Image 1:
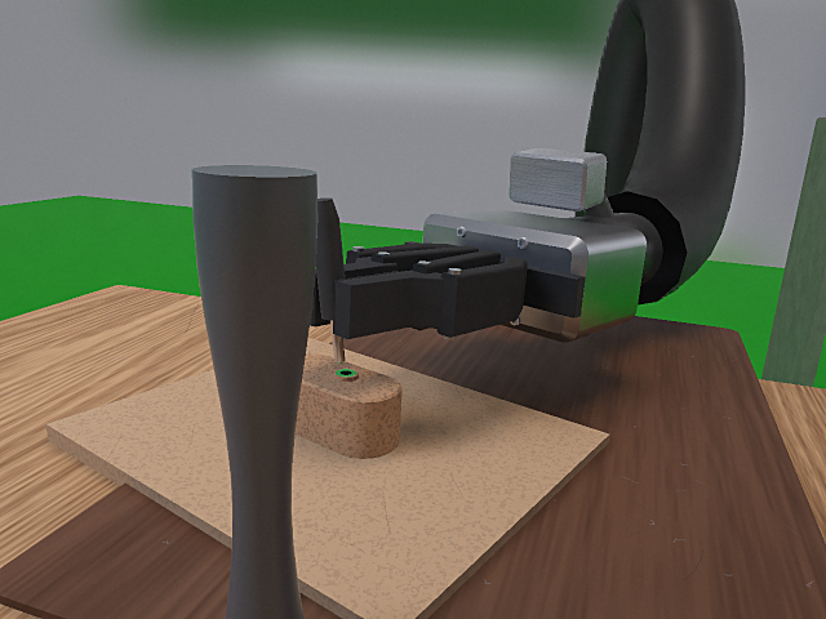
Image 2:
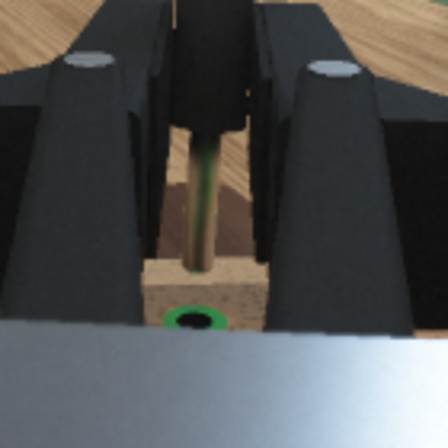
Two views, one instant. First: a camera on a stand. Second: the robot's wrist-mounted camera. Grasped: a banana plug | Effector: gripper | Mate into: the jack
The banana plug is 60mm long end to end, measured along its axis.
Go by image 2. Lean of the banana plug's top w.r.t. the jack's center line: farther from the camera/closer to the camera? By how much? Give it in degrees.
5.7 degrees farther
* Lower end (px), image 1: [339, 362]
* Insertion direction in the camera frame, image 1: [-0.05, 0.96, 0.29]
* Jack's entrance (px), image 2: [194, 321]
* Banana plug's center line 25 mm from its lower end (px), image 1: [333, 297]
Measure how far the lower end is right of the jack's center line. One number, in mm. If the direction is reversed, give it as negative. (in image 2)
0.1
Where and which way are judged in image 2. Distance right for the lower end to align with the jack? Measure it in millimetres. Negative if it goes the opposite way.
-0.1
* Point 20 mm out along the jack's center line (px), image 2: [196, 160]
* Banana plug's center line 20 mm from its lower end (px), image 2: [207, 108]
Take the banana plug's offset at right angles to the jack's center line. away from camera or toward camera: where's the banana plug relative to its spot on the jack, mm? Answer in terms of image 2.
away from camera, 3.0 mm
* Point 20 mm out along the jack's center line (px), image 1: [347, 321]
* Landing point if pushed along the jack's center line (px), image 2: [196, 309]
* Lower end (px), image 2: [196, 270]
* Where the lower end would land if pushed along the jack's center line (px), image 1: [339, 374]
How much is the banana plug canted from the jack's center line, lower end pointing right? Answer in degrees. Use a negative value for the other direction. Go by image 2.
-3.2
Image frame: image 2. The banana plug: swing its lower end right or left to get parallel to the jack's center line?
Right
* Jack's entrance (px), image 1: [346, 372]
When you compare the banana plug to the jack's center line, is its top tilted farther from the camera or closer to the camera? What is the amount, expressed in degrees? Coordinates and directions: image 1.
1.4 degrees closer
